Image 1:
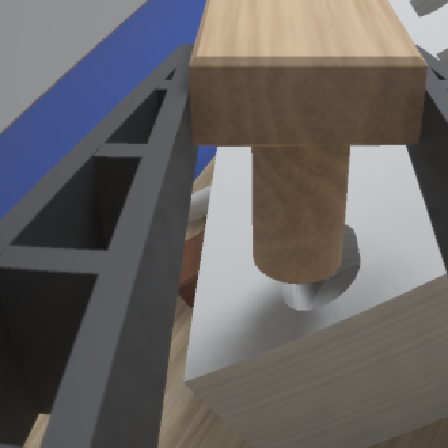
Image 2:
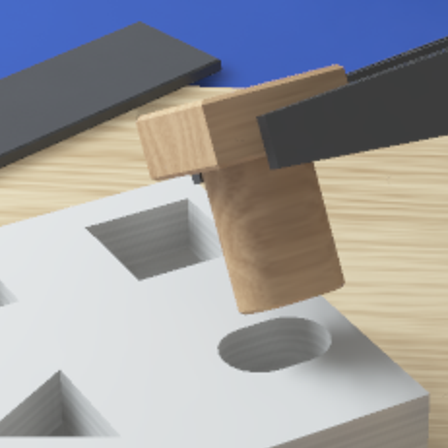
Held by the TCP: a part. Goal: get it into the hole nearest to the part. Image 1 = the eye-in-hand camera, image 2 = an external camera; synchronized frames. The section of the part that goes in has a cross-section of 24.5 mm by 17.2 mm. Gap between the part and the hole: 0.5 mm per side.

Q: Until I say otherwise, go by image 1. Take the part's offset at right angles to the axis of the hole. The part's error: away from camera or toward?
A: Toward the camera.

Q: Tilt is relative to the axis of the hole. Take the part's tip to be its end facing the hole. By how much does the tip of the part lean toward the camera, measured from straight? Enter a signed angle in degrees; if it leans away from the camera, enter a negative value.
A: -11°

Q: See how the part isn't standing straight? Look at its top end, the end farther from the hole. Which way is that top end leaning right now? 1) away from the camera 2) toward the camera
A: 2

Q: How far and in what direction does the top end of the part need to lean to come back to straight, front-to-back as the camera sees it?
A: 11° away from the camera

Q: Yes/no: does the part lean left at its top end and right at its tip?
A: no

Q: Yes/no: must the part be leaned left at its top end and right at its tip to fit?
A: yes

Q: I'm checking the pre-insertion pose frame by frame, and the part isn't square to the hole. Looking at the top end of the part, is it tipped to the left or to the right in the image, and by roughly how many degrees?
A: To the right, about 29°
